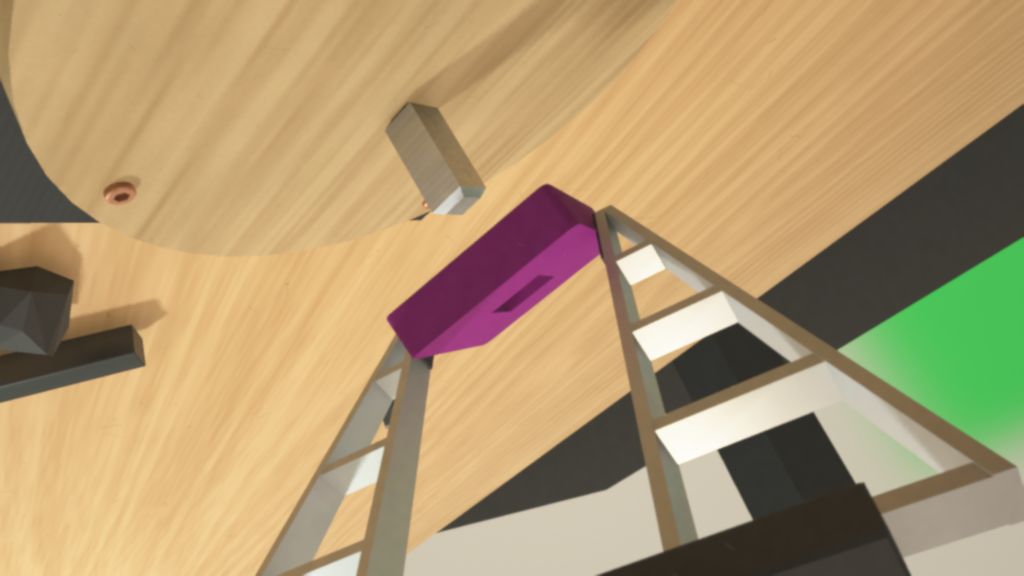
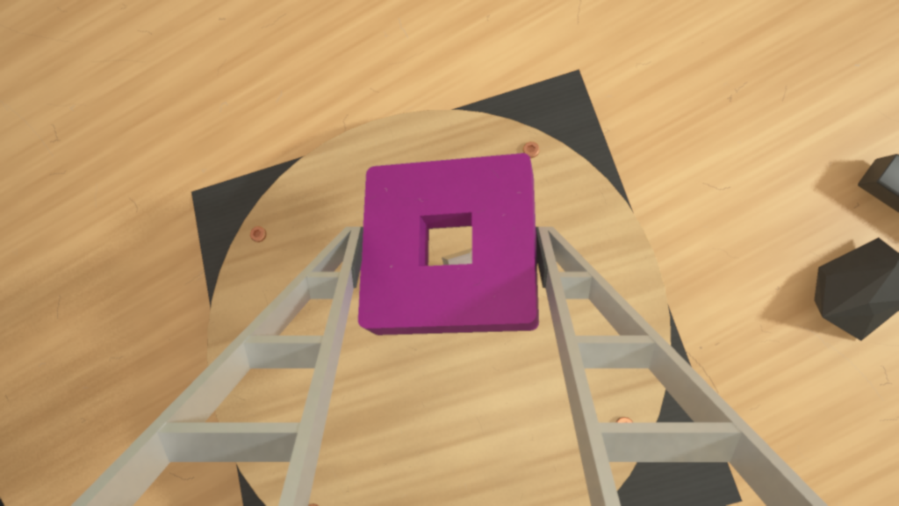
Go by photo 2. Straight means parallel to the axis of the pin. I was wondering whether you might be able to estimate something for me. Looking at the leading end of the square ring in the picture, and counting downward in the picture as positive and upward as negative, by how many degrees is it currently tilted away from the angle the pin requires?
+3.8°
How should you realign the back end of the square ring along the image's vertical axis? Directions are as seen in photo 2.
Tilt it down
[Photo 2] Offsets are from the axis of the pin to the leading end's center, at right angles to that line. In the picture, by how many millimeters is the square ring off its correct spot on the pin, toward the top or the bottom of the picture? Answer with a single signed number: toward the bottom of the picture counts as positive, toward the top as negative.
-0.9 mm
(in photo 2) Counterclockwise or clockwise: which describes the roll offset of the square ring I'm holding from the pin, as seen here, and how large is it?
Clockwise, 15.2°.
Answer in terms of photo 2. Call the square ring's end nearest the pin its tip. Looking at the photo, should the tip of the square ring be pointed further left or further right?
It should be pointed further left.
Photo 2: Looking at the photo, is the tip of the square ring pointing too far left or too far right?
It's pointing too far right.
